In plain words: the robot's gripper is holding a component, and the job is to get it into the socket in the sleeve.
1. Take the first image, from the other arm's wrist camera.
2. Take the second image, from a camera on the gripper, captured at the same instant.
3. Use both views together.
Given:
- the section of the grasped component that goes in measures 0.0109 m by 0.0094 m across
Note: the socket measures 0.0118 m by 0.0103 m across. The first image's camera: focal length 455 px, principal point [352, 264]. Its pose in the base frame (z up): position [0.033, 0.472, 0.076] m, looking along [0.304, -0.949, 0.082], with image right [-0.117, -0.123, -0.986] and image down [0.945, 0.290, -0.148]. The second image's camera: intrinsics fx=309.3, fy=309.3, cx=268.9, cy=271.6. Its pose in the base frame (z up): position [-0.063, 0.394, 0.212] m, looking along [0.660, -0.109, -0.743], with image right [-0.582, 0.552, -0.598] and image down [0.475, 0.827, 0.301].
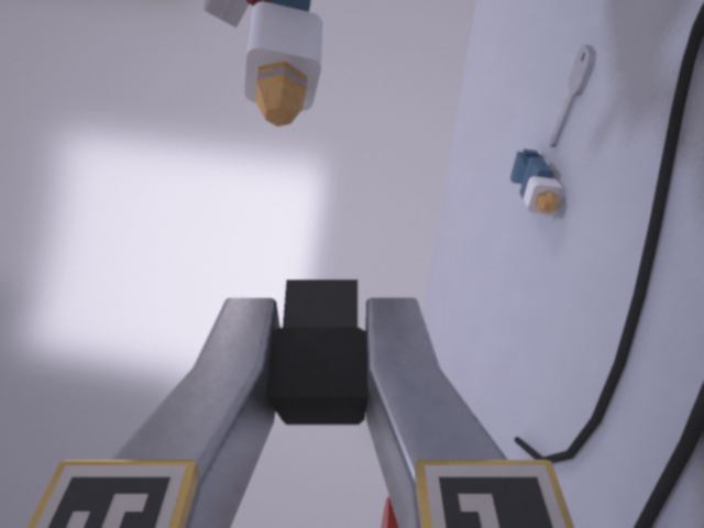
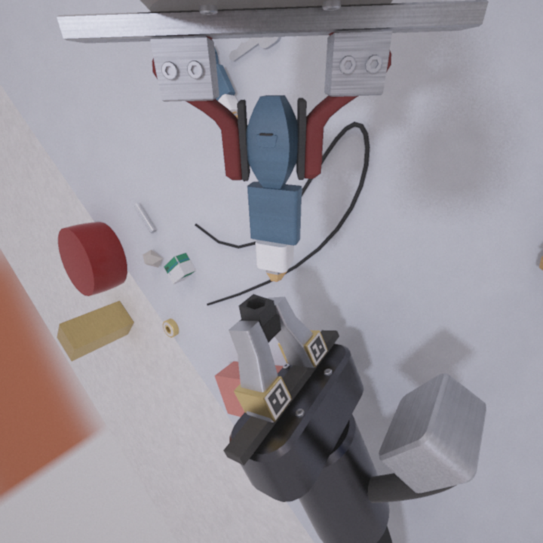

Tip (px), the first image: [278, 117]
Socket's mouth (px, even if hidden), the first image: [324, 296]
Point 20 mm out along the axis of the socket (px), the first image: [326, 218]
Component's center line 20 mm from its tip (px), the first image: [285, 42]
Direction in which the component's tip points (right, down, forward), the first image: [0.00, 0.92, -0.40]
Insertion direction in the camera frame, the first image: [0.00, 0.87, -0.50]
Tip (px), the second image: [275, 278]
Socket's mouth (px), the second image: [256, 303]
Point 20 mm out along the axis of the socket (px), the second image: [251, 273]
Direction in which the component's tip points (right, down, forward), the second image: [0.03, 0.84, 0.54]
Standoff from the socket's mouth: 27 mm
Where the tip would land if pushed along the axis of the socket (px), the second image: [281, 323]
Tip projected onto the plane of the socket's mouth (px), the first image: [265, 233]

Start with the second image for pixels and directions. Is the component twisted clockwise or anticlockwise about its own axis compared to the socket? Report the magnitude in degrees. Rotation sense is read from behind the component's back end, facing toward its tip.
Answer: 14° anticlockwise

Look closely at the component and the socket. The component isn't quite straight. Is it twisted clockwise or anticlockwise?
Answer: anticlockwise

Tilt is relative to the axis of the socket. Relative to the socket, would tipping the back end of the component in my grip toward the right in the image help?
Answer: No

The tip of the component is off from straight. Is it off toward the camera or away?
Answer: away

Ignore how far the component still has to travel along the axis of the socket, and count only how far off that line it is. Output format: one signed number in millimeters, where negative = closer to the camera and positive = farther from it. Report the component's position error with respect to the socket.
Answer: -22

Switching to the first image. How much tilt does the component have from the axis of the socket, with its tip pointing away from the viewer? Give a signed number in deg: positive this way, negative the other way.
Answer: +6

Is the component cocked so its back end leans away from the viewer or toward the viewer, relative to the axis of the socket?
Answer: Toward
